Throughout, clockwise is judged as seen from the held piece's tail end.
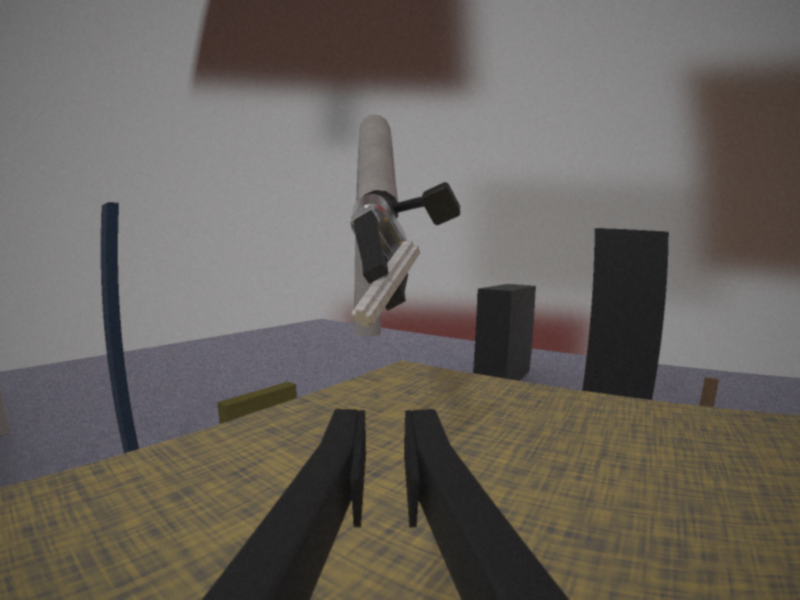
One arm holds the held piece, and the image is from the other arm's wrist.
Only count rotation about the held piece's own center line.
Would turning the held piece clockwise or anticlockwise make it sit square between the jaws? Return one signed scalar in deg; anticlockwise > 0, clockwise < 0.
-16
